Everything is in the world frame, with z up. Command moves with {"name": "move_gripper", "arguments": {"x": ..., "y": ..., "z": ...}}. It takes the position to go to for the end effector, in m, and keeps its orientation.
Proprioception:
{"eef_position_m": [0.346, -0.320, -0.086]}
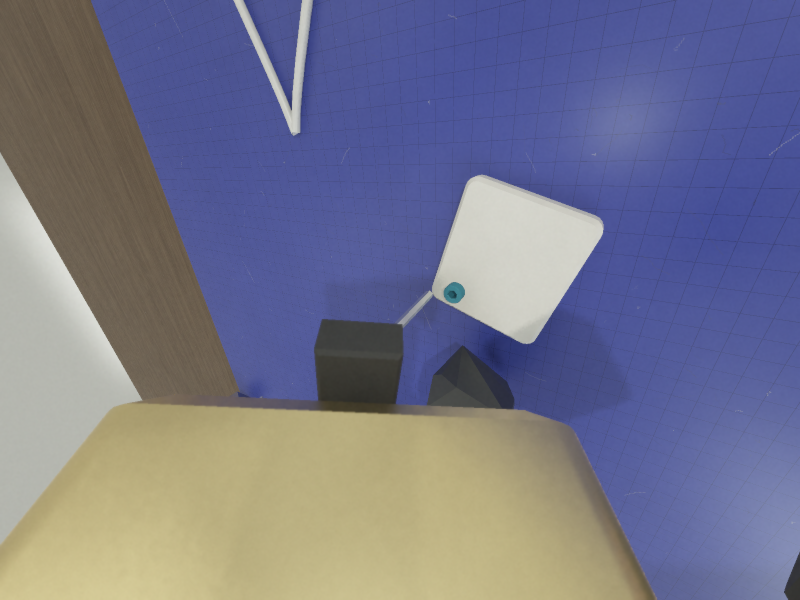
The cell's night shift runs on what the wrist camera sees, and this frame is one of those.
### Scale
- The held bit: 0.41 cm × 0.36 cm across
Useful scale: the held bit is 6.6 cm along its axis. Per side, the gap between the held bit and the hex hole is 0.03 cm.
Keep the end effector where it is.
{"name": "move_gripper", "arguments": {"x": 0.346, "y": -0.320, "z": -0.086}}
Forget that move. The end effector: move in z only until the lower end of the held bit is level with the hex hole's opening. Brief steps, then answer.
Now at [0.346, -0.320, -0.086]
Move by [0.000, 0.000, -0.009]
x: 0.346 + 0.000 = 0.346
y: -0.320 + 0.000 = -0.320
z: -0.086 - 0.009 = -0.095
Final answer: {"name": "move_gripper", "arguments": {"x": 0.346, "y": -0.320, "z": -0.095}}
